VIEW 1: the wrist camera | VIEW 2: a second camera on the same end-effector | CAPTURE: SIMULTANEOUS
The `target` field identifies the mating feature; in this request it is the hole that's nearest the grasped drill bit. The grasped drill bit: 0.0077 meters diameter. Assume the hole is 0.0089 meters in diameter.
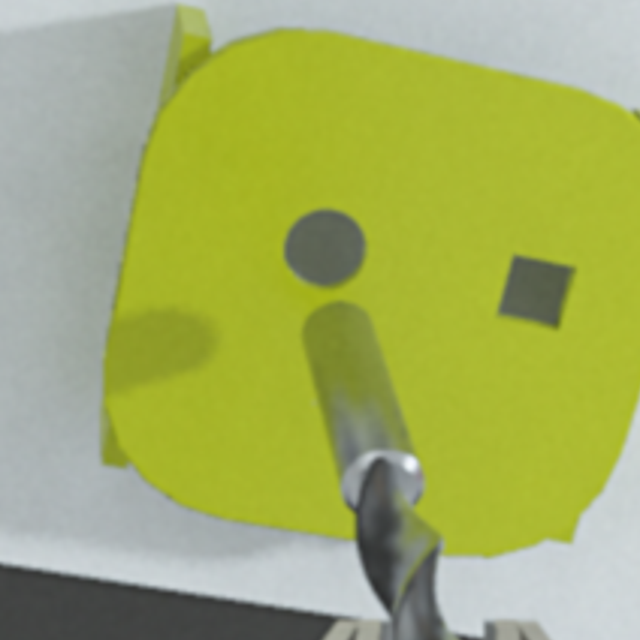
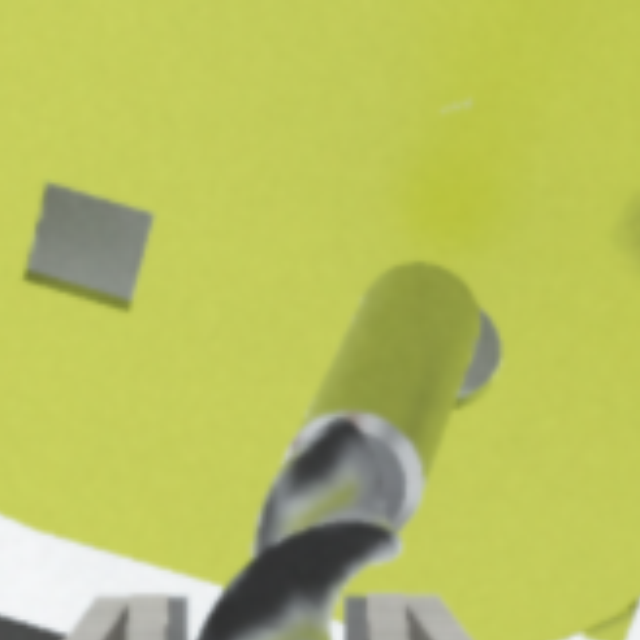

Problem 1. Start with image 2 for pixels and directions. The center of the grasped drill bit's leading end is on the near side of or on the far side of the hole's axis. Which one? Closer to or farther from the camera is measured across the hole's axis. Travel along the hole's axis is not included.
near side

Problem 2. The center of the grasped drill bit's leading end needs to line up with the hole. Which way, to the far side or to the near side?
far side
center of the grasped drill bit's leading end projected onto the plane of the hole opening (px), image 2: [434, 265]
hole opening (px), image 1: [325, 250]
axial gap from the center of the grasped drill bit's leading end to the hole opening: 8.4 mm
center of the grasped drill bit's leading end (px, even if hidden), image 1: [336, 331]

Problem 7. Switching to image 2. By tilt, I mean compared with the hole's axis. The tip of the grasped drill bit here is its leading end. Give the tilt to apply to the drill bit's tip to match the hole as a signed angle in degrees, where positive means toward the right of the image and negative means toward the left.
-3°
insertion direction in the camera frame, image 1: [-0.15, -0.47, 0.87]
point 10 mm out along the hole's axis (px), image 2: [417, 417]
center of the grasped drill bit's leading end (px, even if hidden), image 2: [420, 318]
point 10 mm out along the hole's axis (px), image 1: [336, 279]

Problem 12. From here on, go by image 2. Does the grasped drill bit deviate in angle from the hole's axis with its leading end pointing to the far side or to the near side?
far side

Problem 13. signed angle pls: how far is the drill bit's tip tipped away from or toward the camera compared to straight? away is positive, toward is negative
+8°
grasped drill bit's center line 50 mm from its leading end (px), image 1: [418, 604]
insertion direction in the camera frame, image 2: [0.15, -0.49, 0.86]
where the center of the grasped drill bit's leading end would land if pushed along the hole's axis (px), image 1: [327, 305]
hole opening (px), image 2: [433, 351]
